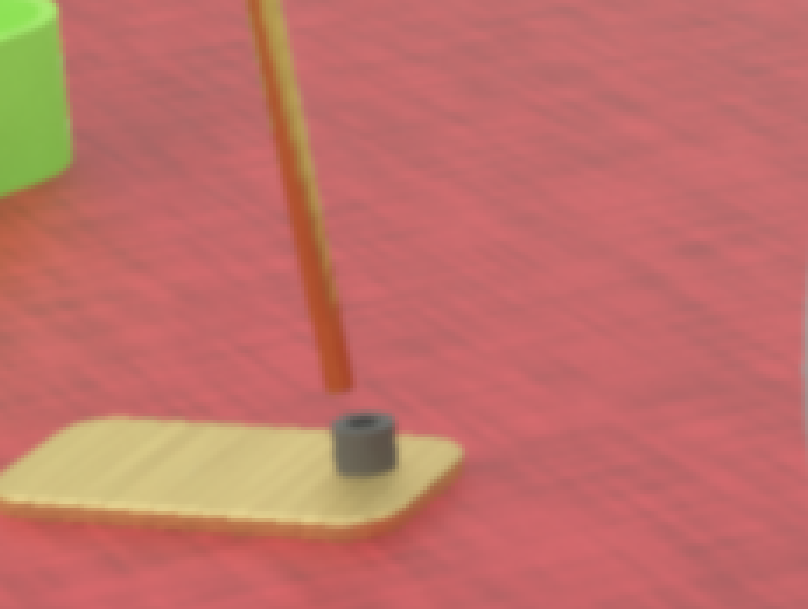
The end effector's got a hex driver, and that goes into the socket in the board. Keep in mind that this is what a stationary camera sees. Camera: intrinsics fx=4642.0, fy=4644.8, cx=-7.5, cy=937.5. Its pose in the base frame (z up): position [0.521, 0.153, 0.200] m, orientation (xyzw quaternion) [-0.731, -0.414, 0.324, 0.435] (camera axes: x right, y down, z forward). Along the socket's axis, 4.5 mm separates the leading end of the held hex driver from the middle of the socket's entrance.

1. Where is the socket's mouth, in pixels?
(362, 422)

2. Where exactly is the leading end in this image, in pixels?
(340, 390)

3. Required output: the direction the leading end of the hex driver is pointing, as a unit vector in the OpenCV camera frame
[0.22, 0.89, 0.39]

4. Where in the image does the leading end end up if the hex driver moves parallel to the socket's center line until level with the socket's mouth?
(343, 423)

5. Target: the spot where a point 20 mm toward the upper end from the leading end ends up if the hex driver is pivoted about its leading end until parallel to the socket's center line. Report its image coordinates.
(327, 239)

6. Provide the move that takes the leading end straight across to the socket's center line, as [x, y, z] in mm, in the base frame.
[1.3, 2.2, 0.0]

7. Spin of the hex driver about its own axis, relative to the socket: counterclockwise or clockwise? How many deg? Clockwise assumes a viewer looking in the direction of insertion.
Can't tell exactly from this view: somewhere between 67° clockwise and 18° clockwise. A closer look or another angle would help.

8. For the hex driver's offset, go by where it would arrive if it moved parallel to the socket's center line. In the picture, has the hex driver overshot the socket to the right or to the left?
It has overshot to the left.

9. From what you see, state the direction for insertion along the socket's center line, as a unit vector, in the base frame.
[0.00, 0.00, -1.00]

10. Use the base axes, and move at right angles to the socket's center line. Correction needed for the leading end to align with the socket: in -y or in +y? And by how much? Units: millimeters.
2 mm +y

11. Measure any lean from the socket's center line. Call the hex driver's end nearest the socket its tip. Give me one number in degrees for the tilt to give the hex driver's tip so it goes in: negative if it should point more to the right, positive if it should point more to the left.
+6°

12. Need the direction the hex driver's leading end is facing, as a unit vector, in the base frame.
[0.06, 0.09, -0.99]

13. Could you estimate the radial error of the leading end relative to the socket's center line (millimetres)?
3
